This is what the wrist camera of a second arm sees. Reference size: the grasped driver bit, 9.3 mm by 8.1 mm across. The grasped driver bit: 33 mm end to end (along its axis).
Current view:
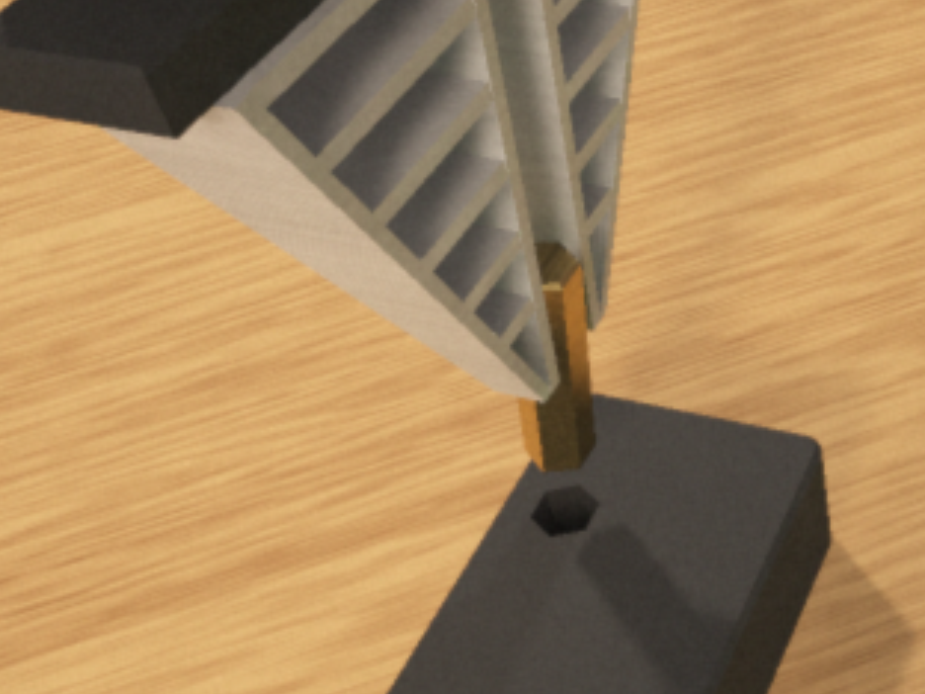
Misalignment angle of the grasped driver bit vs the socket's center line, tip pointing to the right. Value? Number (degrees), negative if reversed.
-7

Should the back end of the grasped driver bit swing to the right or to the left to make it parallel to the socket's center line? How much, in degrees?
7° left

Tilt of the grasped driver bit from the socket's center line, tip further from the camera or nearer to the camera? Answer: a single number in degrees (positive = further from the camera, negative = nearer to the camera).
5

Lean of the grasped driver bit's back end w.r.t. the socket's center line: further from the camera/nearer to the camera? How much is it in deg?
5° nearer

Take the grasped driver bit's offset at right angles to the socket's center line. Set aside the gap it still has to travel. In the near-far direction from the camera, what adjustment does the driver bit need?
Move it nearer the camera.

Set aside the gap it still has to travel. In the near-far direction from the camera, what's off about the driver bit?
It's too far from the camera.

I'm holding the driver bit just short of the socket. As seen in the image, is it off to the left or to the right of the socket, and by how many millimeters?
To the right, 1.8 mm

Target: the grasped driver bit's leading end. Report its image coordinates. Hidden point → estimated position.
[560, 449]

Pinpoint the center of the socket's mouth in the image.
[565, 510]

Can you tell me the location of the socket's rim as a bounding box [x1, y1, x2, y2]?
[531, 485, 598, 536]

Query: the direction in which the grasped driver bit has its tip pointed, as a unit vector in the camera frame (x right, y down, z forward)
[-0.05, 0.63, 0.78]

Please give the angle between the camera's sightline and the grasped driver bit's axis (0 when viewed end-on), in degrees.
40

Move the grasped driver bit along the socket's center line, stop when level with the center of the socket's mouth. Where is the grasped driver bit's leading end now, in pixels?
[574, 496]
